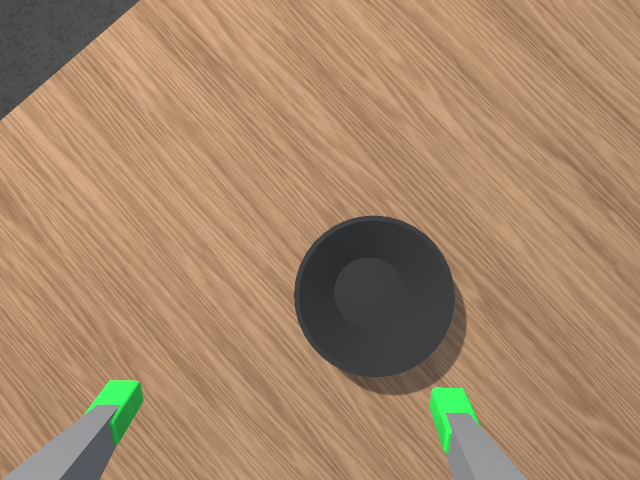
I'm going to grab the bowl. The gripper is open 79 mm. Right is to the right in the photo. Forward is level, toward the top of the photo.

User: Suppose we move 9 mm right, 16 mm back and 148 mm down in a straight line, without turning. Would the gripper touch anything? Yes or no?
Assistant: No
